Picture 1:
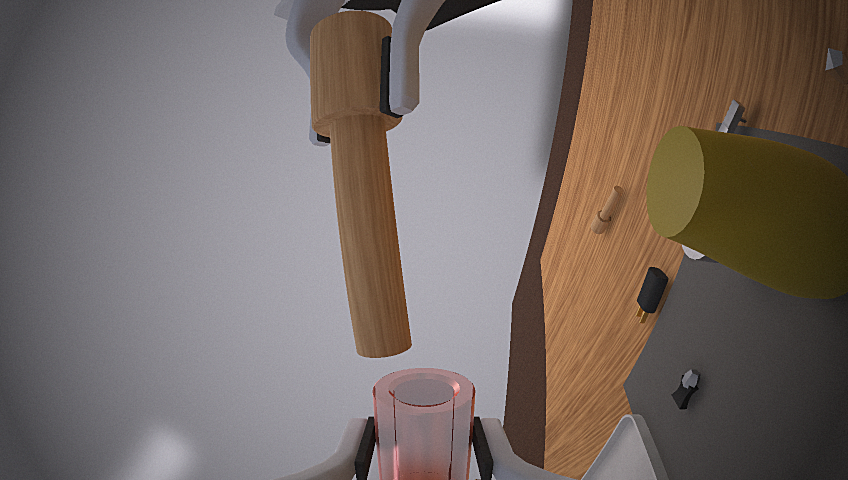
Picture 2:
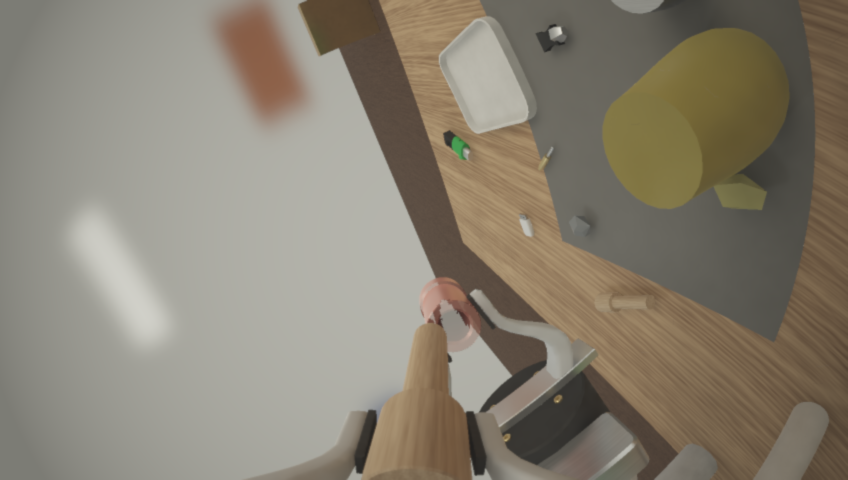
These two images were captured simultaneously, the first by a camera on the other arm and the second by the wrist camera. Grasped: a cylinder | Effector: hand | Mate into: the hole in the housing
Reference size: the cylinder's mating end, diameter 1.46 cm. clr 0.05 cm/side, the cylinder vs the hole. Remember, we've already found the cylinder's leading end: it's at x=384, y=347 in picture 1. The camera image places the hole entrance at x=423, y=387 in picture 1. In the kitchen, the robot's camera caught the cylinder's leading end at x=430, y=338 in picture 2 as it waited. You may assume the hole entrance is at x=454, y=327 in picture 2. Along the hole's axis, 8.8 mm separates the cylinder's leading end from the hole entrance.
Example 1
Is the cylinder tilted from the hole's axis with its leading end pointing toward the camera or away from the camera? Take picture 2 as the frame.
toward

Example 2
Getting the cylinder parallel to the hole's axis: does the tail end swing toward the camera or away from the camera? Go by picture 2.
toward

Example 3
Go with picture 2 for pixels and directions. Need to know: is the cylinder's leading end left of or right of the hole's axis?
left

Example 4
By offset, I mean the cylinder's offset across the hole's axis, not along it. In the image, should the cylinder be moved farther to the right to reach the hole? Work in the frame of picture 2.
Yes

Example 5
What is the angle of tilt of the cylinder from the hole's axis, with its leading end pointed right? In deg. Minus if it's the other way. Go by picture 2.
+6

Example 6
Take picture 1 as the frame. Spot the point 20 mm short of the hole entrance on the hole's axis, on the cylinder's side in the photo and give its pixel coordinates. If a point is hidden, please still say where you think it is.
x=423, y=312

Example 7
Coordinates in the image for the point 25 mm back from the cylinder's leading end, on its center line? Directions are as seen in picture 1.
x=370, y=253

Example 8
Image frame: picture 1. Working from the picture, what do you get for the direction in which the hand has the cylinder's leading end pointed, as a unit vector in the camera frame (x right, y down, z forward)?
[0.12, 0.99, 0.03]

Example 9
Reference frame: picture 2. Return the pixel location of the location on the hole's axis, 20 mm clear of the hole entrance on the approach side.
x=460, y=342

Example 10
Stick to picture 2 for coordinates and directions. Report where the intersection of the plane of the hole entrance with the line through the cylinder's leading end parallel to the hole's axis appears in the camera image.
x=429, y=331

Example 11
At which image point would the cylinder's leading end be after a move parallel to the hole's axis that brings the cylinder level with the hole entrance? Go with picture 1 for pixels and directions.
x=385, y=377

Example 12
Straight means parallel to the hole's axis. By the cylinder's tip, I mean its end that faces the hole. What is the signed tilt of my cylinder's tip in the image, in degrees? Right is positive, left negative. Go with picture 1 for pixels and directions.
7°
